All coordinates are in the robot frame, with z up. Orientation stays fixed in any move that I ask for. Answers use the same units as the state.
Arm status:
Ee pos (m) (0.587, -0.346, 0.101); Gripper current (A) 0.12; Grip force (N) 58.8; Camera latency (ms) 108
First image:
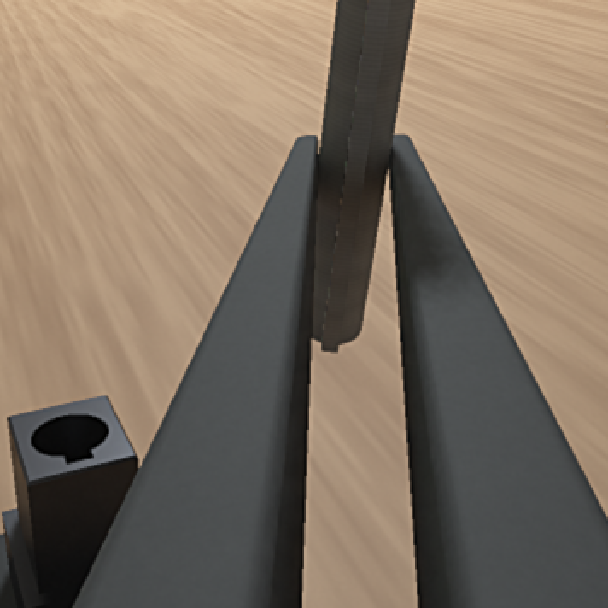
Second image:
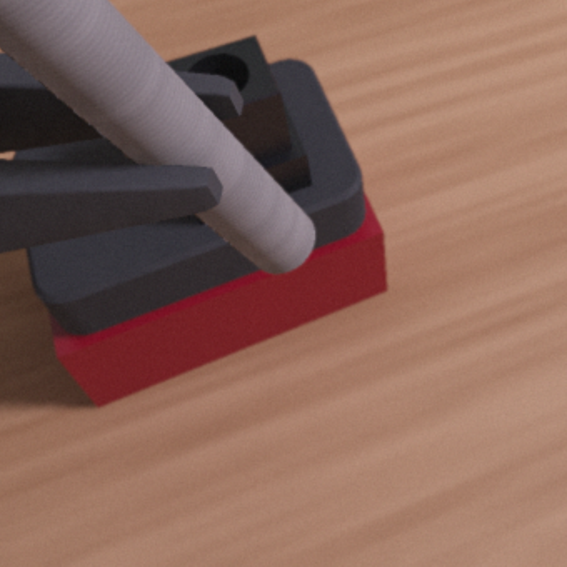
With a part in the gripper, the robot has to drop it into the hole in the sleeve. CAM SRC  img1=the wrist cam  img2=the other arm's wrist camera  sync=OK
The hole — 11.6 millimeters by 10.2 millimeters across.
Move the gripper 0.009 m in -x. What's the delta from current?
(-0.009, 0.000, 0.000)

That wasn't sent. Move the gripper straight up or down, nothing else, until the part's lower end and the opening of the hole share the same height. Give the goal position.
(0.587, -0.346, 0.093)
